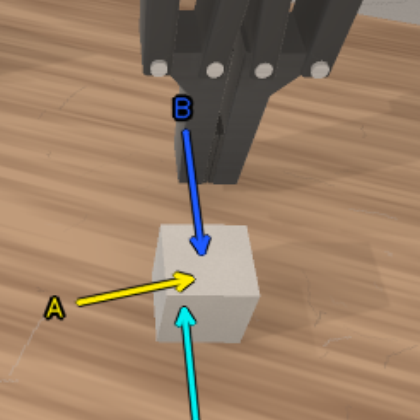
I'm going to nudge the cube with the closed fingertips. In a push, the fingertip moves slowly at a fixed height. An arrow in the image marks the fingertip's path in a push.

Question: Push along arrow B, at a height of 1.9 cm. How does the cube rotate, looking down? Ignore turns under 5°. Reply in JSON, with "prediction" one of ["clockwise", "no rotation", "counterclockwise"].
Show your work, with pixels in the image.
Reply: The push goes from (185, 131) to (201, 252).
In the image, it goes mostly down.
The center of mass is at (200, 284). Projected to the push's height, it's at (204, 270).
The push's line passes through the center of mass.
Pushing down, through the center of mass, slides it with almost no turn.
Answer: {"prediction": "no rotation"}
